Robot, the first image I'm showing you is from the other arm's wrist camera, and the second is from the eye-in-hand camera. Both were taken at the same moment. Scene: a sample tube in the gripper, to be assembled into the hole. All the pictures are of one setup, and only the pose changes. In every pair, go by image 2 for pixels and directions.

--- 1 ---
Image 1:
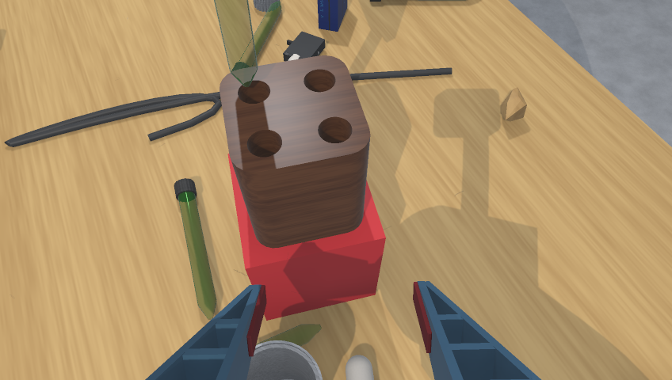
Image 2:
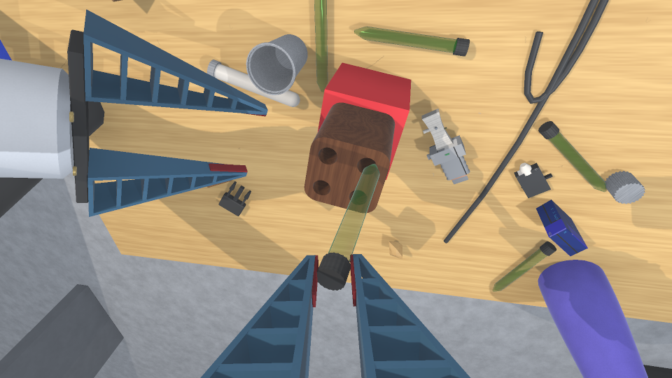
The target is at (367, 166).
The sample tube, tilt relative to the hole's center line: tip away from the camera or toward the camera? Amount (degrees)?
toward, 1°

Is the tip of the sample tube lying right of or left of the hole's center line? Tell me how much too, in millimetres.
right, 4 mm

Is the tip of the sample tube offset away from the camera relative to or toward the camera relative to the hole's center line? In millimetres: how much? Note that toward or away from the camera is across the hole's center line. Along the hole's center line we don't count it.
toward, 2 mm
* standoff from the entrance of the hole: 0 mm

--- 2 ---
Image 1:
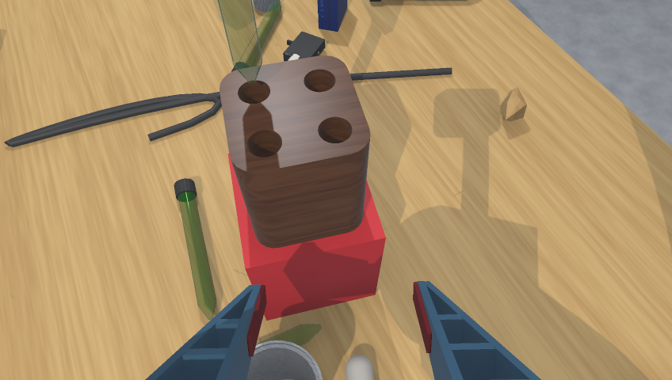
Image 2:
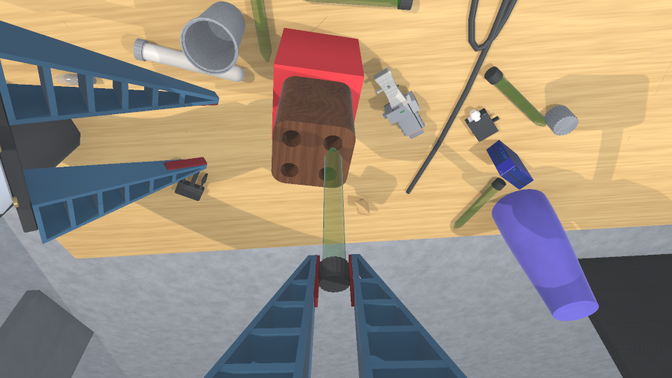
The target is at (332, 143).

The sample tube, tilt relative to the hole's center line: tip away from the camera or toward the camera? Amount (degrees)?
0°

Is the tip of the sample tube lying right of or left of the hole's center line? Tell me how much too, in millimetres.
0 mm

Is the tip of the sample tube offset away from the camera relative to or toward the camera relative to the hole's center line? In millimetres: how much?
0 mm
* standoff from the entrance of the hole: 5 mm

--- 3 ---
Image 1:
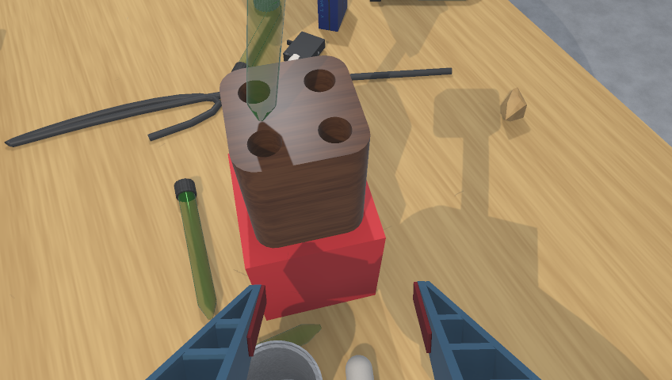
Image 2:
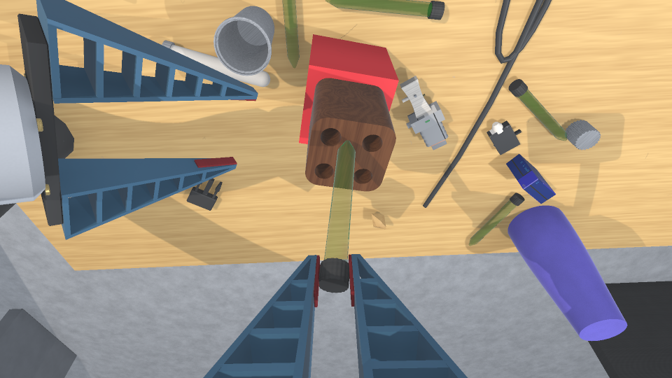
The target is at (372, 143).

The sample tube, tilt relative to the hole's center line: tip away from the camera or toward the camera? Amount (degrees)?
toward, 7°

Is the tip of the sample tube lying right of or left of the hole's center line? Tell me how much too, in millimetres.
left, 14 mm

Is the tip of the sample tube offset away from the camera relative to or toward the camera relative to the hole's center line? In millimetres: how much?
toward, 4 mm
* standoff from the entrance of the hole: 2 mm

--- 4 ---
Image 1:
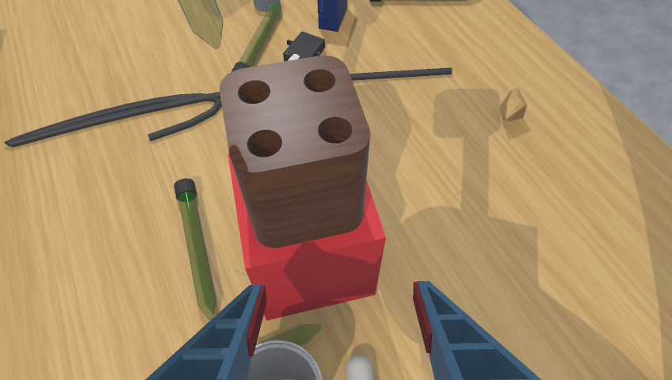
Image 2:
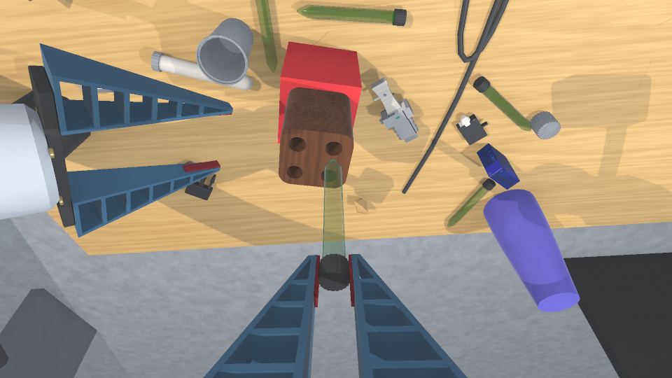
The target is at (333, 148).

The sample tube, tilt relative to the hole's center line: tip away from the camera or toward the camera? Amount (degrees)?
away, 7°

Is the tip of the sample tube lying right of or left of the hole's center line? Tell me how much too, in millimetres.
left, 1 mm

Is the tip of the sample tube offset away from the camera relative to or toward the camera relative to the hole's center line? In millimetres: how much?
toward, 9 mm
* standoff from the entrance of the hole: 25 mm

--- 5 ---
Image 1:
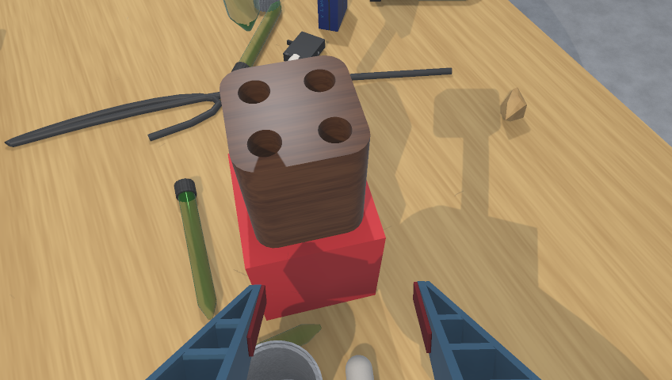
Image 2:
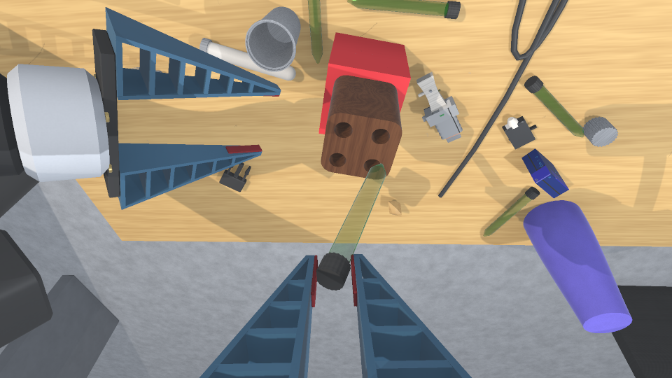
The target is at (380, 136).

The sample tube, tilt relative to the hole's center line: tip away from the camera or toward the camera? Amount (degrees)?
away, 7°

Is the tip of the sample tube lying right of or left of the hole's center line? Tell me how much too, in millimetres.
0 mm

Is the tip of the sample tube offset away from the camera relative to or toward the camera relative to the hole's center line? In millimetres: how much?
away, 2 mm
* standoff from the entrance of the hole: 28 mm
